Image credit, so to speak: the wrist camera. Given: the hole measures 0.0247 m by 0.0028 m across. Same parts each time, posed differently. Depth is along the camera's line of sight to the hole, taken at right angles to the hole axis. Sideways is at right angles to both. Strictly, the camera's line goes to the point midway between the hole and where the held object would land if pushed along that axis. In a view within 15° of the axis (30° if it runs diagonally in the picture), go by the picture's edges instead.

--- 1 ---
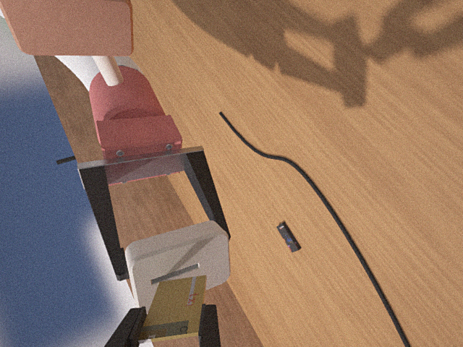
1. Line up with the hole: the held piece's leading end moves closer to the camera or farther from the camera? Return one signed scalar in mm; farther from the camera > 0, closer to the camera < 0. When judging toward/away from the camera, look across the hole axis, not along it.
-1.1

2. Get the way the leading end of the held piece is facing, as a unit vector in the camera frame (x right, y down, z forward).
[-0.01, -0.30, 0.95]

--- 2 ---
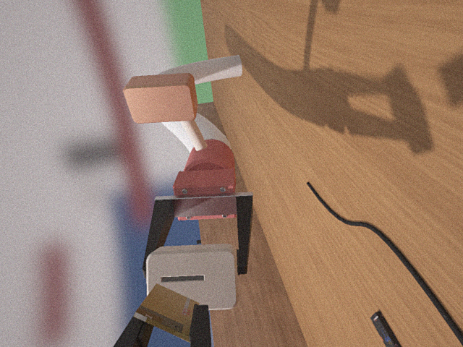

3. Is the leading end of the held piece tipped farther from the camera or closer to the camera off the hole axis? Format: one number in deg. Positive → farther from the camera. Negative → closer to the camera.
2

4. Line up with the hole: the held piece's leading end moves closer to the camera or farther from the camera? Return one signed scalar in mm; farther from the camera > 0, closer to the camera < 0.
-0.9

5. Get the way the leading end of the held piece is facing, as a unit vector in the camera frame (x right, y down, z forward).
[-0.04, 0.09, 1.00]

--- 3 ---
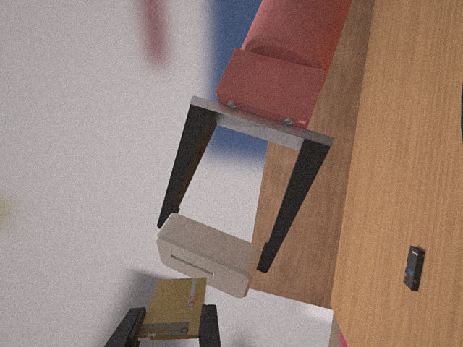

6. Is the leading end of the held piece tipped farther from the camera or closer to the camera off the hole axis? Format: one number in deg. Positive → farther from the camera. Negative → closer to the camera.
33

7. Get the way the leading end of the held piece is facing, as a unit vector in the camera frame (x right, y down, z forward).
[-0.01, -0.30, 0.95]

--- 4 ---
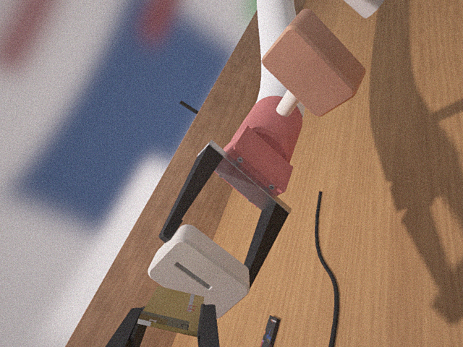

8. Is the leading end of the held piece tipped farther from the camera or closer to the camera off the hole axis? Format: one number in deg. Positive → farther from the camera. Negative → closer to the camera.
22

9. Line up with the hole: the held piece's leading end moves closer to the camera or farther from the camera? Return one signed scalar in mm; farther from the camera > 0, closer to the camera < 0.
0.6

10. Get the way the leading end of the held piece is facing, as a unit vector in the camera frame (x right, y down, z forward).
[-0.05, 0.05, 1.00]

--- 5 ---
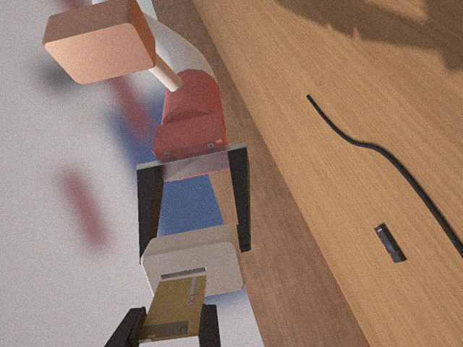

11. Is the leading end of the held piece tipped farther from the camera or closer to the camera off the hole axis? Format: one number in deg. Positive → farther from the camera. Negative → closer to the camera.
0

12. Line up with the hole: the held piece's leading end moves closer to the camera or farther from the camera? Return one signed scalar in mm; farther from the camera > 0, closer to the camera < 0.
4.4

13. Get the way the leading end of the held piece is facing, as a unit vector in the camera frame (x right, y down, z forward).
[-0.01, -0.30, 0.95]

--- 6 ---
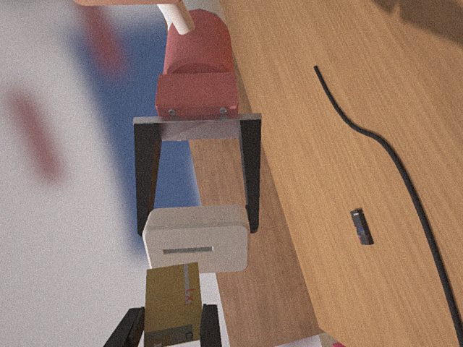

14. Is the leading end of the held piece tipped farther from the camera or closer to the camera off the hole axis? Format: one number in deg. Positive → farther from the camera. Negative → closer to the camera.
-19

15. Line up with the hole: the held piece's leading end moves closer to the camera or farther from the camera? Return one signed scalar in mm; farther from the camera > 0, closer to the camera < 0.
-1.8

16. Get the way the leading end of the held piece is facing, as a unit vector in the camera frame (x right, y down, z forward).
[-0.18, -0.75, 0.64]
